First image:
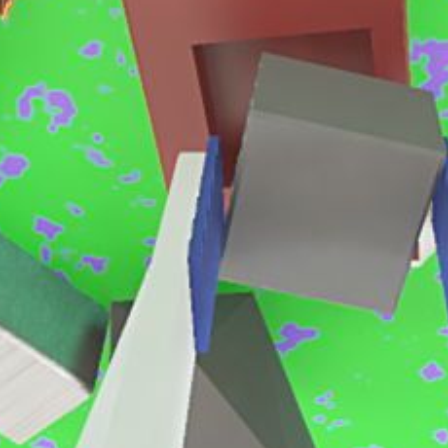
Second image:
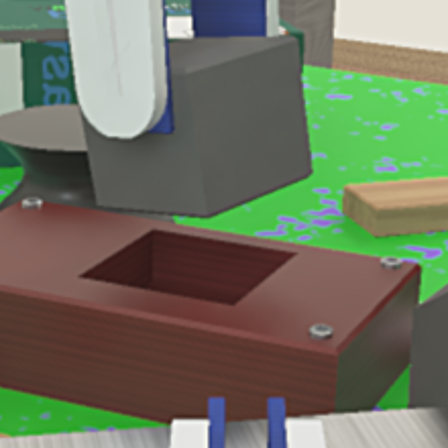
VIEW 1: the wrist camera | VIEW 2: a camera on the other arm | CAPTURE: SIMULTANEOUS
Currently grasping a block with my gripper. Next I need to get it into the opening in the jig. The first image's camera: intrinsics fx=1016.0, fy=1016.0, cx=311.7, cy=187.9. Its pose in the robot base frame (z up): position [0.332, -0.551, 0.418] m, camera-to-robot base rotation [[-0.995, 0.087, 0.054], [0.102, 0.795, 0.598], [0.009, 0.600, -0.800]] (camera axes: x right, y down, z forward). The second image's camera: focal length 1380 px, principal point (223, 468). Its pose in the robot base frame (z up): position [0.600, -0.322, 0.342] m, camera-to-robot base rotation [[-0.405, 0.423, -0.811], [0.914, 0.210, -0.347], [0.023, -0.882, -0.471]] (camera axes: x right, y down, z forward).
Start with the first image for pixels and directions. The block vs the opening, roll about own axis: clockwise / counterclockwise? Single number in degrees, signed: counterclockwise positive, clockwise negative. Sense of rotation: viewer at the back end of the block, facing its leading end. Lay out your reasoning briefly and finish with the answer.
Across its leading end, its midline runs from (249, 130) to (404, 164)
Matched to the opening, that would run from (248, 154) to (407, 140)
So it's rolled about 19° clockwise
So: -19
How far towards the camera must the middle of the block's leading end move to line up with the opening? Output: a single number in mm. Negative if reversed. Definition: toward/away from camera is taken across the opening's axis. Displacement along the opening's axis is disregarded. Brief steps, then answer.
The first image: leading end at (327, 147), opening at (291, 112)
The second image: leading end at (205, 193), opening at (190, 264)
Let g be the gap along the axis, d the offset away from the first image's camera, and s the offset to the right in the first image
s ≈ 7.1 mm
In the first image it looks 6.7 mm out along the axis: 0.54 g + 0.84 d - 0.03 s = 6.7
In the second image it looks 15.0 mm out along the axis: 0.94 g - 0.17 d + 0.29 s = 15.0
Solving: g = 13.7 mm, d = -0.6 mm
So: -0.6
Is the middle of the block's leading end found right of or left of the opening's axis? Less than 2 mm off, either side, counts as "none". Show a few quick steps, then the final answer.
Leading end at (327, 147), opening at (291, 112)
Gap along the axis ≈ 13.6 mm
Pushed straight in, it lands at (326, 109)
Its miss has a component of 34.7 px right
Scale that way ≈ 4.88 px/mm
Offset = 34.7 / 4.88 = 7.1 mm
So: Right
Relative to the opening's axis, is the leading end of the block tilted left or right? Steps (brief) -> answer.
Leading end at (327, 147)
20 mm back along its center line: (326, 194)
If it were straight, that would be at (330, 211)
The difference has a component of 3.2 px left
At about 5.64 px/mm, that's 3.2 / 5.64 = 0.6 mm
Its back end leans asin(0.6 / 20) = 2° that way, so its leading end points right
So: Right
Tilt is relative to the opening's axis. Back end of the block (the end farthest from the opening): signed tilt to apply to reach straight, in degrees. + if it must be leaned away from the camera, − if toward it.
10°
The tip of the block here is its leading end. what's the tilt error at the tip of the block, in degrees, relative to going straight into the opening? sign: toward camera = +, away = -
-10°
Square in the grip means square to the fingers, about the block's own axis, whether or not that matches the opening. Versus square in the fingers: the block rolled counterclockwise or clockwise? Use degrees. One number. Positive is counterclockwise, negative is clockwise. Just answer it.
-13
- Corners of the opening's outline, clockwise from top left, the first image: (191, 44), (372, 27), (383, 174), (219, 188)
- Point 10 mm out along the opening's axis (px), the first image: (291, 140)
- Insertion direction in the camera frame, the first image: [-0.01, -0.60, 0.80]
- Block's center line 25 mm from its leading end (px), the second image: (187, 73)
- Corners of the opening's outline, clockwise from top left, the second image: (76, 277), (153, 228), (298, 253), (233, 306)
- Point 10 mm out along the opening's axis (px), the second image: (191, 219)
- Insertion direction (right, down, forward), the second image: [-0.02, 0.88, 0.47]
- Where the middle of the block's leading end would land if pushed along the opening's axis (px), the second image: (204, 254)
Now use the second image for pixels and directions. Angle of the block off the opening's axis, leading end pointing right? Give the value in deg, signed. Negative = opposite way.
9
